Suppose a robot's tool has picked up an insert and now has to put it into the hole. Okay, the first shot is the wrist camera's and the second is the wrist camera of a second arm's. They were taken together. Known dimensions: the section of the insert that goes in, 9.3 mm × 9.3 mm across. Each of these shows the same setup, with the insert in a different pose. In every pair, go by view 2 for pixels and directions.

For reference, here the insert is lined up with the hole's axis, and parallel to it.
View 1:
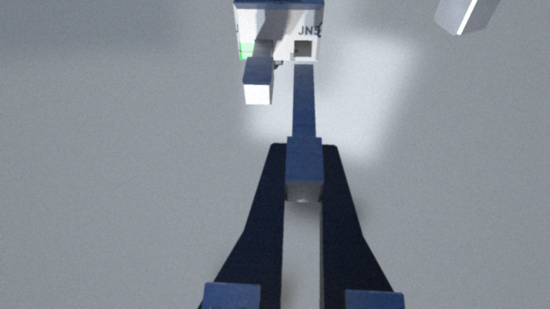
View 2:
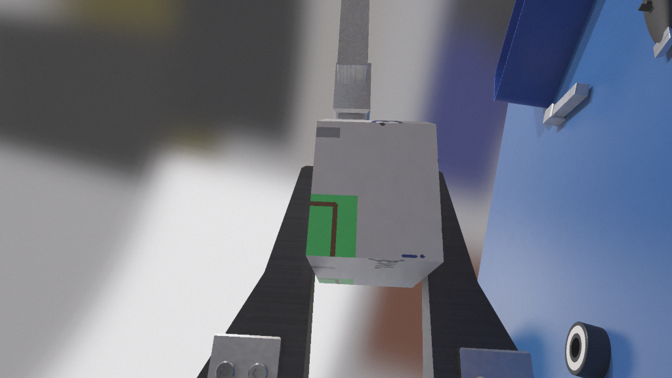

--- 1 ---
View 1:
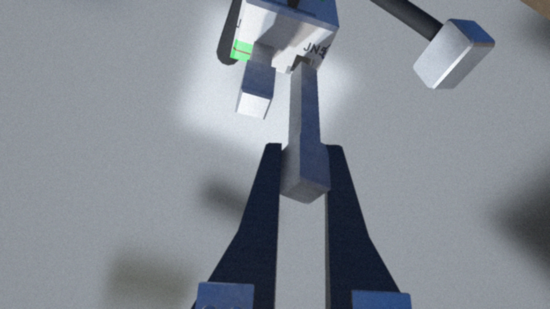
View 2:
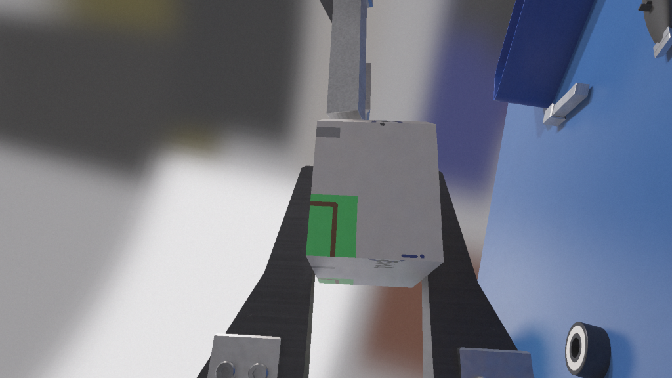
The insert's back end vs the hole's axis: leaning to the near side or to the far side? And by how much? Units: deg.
0.3° to the near side
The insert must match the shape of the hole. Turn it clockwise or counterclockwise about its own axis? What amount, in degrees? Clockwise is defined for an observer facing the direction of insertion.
13.9° counterclockwise
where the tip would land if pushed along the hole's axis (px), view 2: (345, 130)
